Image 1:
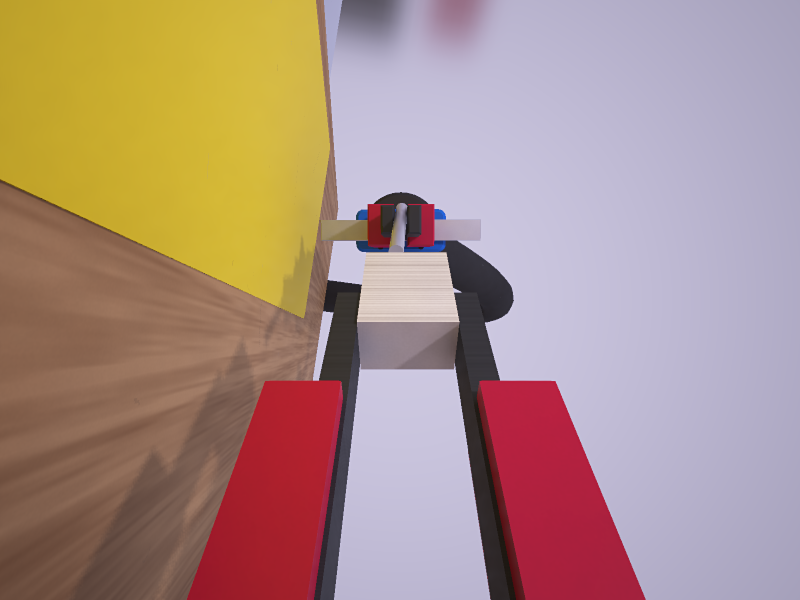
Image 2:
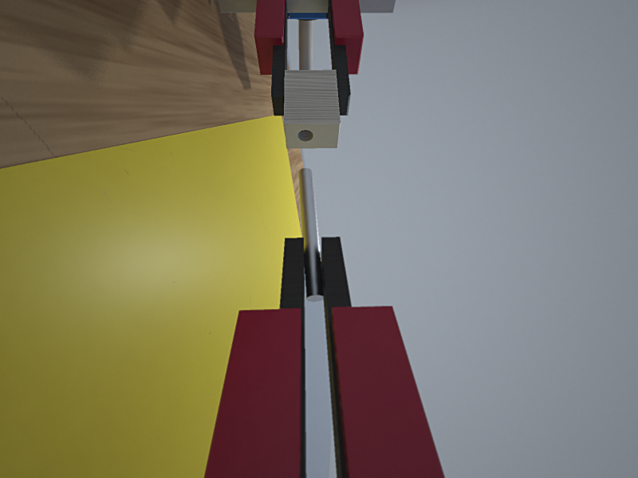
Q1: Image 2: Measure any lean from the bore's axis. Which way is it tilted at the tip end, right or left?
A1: left
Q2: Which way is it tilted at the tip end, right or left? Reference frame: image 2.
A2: left
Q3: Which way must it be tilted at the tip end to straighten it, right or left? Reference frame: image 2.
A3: right
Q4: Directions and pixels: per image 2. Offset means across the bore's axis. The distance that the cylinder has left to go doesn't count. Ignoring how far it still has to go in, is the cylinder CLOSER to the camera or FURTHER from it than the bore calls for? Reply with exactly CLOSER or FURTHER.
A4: CLOSER
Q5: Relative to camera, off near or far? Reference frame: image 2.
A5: Near
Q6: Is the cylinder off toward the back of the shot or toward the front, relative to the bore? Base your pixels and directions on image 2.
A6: Toward the front
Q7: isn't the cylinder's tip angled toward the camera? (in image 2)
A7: no
